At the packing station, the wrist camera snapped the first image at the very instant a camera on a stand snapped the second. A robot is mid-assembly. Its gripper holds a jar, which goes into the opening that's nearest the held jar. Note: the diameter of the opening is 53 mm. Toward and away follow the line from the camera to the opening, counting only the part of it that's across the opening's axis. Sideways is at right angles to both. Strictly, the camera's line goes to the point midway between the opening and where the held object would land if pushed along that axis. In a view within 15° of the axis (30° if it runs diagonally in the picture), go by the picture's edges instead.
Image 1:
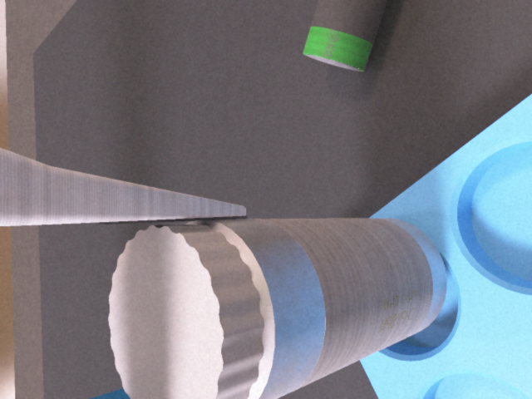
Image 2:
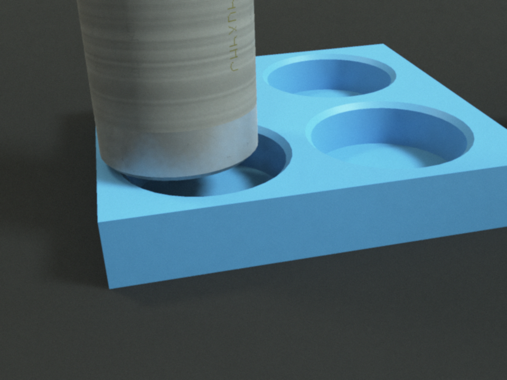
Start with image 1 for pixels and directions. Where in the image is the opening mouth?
[395, 294]

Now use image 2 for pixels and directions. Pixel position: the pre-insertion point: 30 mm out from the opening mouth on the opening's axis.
[198, 65]

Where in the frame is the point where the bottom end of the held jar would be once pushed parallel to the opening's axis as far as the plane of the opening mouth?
[180, 153]

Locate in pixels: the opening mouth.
[205, 153]

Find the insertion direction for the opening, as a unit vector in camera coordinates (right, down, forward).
[0.03, 0.87, 0.48]

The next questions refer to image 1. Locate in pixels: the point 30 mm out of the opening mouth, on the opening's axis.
[356, 305]

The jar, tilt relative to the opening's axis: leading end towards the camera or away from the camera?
away

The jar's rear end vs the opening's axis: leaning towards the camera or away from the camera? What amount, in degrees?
3° towards

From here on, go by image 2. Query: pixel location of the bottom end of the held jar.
[180, 149]

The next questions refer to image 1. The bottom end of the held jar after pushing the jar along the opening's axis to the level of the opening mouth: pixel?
[391, 275]

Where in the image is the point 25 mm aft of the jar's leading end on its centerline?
[360, 282]

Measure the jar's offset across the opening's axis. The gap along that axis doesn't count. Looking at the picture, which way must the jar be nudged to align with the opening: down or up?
Down

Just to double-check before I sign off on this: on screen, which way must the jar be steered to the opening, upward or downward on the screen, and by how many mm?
Downward, 8.3 mm

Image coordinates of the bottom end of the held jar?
[389, 275]

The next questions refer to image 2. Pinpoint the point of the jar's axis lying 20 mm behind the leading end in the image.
[174, 91]

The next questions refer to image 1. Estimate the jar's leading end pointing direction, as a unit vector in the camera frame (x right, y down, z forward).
[0.68, 0.03, 0.73]
